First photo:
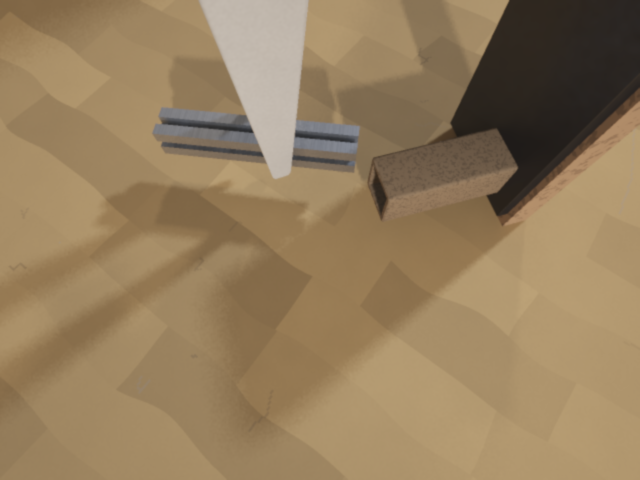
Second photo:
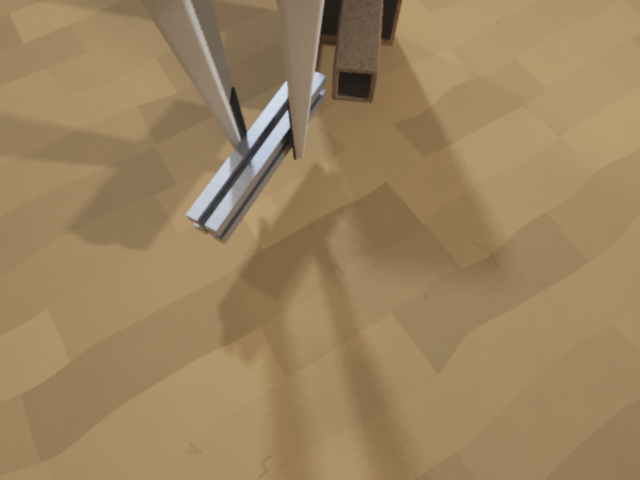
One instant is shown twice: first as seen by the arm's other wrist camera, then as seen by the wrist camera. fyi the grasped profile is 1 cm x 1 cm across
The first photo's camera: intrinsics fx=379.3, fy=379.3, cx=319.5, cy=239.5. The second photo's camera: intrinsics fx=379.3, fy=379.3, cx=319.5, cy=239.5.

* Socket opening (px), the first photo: (377, 191)
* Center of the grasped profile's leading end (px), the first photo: (356, 150)
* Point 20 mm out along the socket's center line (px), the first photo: (312, 207)
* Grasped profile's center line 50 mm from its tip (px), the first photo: (197, 134)
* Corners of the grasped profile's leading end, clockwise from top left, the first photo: (359, 126), (356, 154), (354, 172), (357, 146)
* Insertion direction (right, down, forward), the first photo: [0.96, -0.25, 0.10]
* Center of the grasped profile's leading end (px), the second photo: (312, 82)
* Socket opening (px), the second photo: (354, 86)
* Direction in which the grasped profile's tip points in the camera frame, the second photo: [0.48, -0.81, 0.32]
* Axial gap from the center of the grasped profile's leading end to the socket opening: 2 mm
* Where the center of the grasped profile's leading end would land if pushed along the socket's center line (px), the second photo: (313, 77)
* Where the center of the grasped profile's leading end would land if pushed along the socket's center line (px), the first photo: (363, 148)
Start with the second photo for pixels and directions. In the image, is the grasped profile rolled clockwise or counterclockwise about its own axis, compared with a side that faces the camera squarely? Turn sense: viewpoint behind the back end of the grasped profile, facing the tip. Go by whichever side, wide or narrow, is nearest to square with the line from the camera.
Counterclockwise
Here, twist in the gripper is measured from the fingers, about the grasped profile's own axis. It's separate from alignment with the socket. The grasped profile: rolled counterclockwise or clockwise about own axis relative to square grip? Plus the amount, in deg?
0°
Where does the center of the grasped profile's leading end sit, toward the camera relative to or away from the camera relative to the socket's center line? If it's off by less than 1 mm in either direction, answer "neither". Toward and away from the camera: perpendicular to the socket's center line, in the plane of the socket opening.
Toward
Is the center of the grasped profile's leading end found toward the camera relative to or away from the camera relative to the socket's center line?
Toward
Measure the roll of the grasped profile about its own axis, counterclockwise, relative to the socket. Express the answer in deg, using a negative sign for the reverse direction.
1
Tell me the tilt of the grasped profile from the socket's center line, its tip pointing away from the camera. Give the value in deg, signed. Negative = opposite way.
-2
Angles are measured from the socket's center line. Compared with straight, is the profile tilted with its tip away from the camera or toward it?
It's tilted with its tip toward the camera.
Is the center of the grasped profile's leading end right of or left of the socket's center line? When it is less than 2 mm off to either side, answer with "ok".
Left
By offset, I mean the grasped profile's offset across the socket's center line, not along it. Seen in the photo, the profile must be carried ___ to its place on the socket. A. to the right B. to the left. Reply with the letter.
A
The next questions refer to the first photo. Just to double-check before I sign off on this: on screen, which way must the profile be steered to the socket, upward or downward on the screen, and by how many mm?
Downward, 13 mm
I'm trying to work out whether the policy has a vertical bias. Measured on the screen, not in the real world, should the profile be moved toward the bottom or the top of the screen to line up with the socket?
Bottom
